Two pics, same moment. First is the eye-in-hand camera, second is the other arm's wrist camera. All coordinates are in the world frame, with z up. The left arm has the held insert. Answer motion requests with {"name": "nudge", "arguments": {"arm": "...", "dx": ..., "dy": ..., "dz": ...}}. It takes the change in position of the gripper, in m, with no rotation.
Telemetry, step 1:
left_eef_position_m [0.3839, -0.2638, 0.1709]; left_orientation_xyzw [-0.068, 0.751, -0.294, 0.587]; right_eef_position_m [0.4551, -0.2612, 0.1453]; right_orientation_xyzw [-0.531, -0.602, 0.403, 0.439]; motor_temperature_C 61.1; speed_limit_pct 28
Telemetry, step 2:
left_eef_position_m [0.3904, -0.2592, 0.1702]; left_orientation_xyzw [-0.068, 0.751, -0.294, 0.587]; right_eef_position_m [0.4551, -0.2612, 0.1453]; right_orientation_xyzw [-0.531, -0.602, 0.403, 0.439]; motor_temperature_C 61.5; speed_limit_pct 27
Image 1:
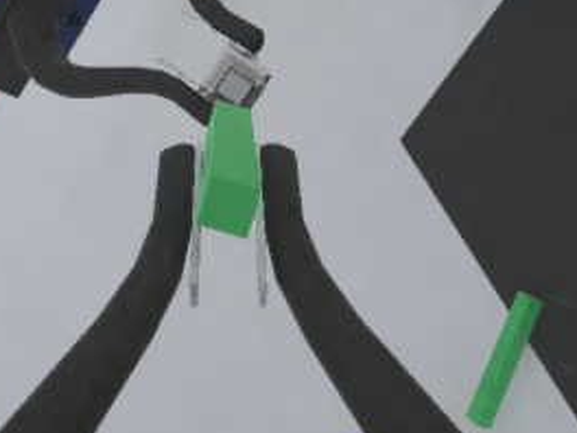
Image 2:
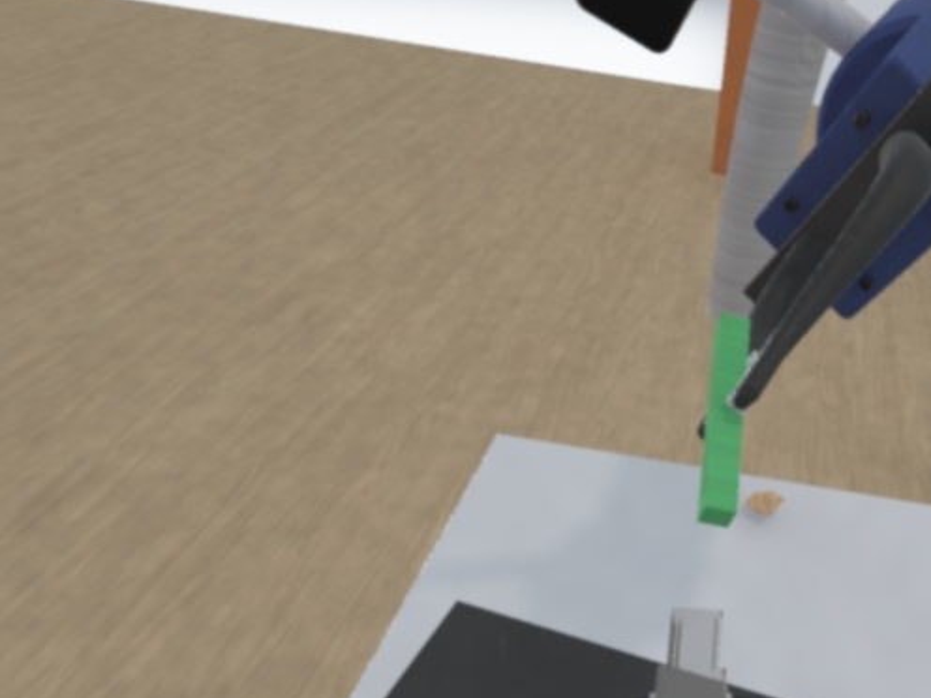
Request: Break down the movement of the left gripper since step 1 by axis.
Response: [0.0065, 0.0046, -0.0007]
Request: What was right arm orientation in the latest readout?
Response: [-0.531, -0.602, 0.403, 0.439]
